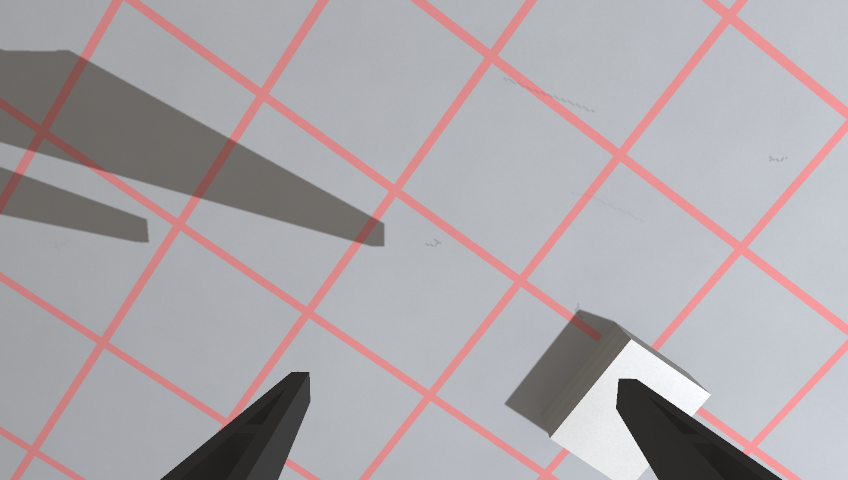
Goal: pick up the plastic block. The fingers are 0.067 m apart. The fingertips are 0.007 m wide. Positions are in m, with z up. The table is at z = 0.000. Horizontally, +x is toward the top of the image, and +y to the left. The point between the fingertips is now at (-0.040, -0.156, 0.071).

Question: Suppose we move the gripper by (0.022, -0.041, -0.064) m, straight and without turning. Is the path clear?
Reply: Yes.
